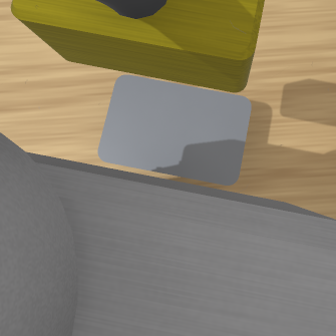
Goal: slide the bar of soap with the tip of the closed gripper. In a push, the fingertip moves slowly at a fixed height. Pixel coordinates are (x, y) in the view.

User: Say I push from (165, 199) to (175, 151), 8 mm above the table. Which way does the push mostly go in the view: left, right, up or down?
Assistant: up

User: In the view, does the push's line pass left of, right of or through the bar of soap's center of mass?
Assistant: Through it

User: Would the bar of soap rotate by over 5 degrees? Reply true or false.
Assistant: false
